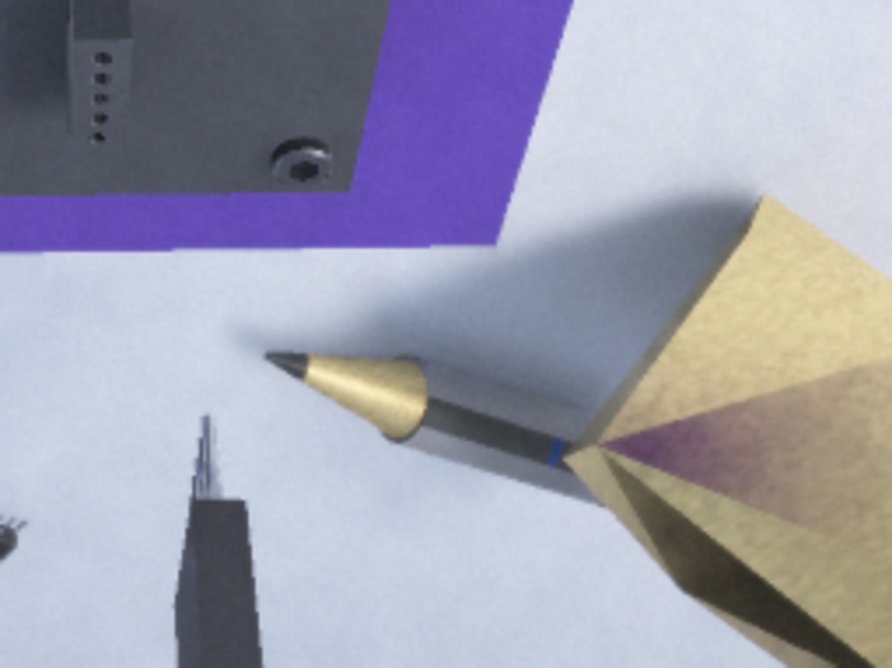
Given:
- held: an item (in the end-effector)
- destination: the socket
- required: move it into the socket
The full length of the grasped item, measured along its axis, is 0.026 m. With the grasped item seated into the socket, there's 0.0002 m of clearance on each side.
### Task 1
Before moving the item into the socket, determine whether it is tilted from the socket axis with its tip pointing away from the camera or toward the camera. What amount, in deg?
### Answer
away, 1.5 degrees

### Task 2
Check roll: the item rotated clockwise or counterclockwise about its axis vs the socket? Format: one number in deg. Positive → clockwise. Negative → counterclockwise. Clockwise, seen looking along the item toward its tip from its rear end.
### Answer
1.1

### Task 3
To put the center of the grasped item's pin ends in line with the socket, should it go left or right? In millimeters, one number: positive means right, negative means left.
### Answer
-5.2
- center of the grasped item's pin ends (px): [201, 459]
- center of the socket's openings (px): [100, 100]
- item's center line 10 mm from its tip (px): [212, 604]
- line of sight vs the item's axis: 60.0 degrees
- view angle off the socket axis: 49.2 degrees
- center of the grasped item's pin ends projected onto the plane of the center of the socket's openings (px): [162, 100]
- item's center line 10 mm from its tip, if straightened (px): [217, 606]
